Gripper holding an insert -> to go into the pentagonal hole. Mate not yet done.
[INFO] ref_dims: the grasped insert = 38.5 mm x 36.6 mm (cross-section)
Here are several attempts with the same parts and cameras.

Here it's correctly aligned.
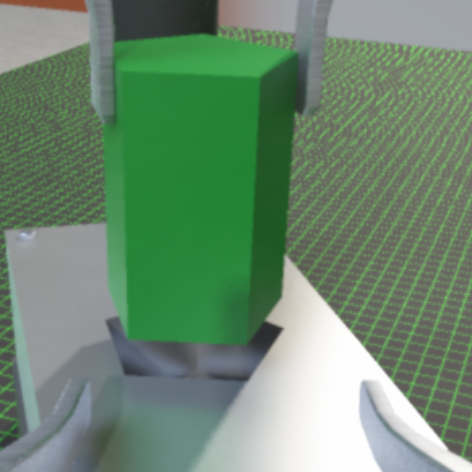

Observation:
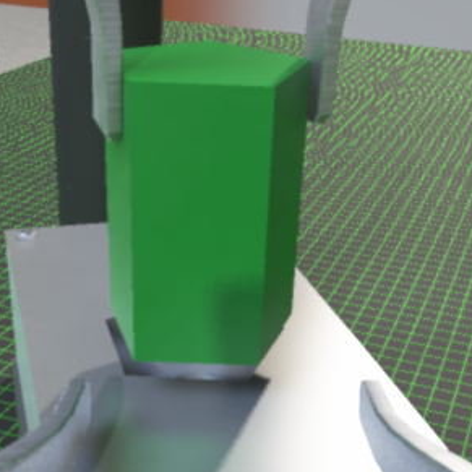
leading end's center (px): (200, 323)
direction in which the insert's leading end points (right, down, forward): [-0.03, 0.87, 0.49]

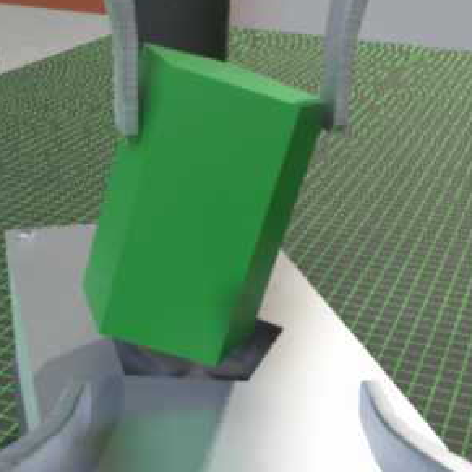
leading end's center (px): (164, 321)
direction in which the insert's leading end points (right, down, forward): [-0.29, 0.88, 0.38]

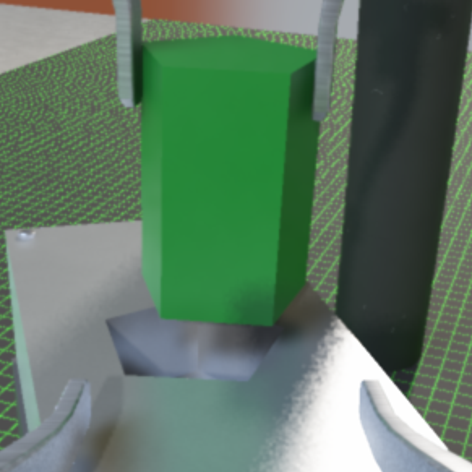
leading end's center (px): (221, 290)
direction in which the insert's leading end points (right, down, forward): [-0.04, 0.87, 0.49]

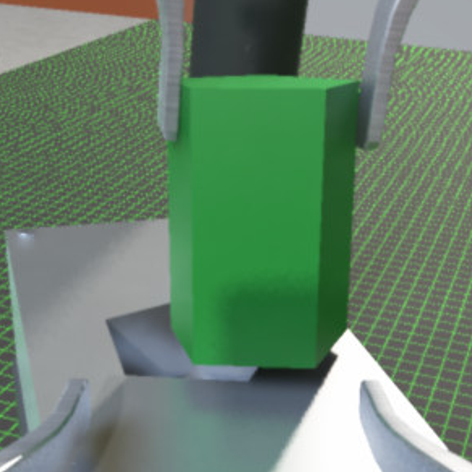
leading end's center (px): (257, 338)
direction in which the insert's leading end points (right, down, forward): [0.00, 0.94, 0.35]

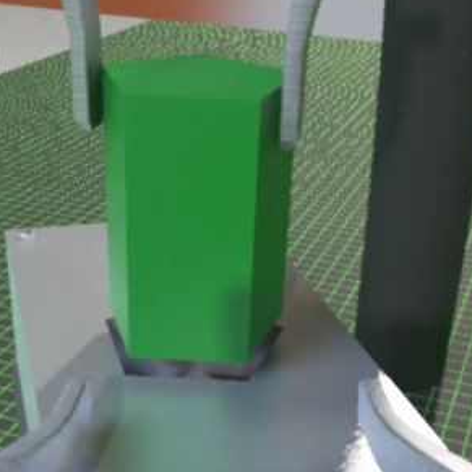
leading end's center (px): (194, 322)
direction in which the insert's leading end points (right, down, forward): [-0.03, 0.87, 0.50]
